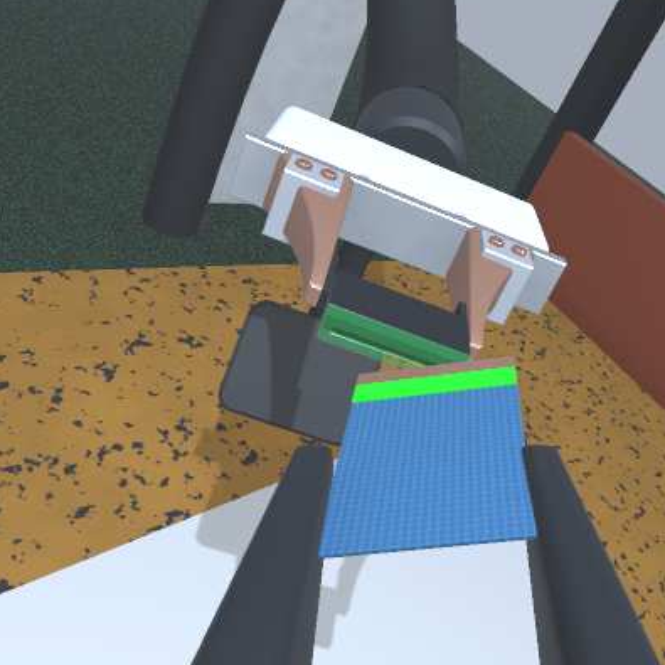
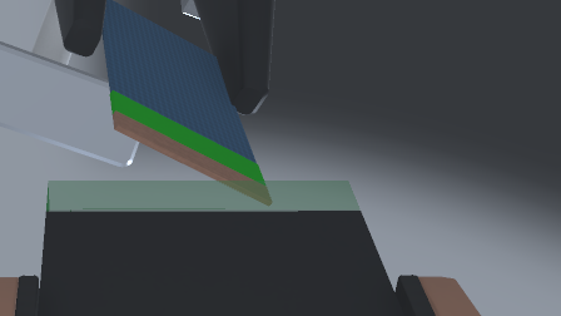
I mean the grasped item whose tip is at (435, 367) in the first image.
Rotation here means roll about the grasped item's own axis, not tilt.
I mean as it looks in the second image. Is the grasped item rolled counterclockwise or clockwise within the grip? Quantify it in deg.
9° clockwise
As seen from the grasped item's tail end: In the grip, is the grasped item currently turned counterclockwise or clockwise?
counterclockwise
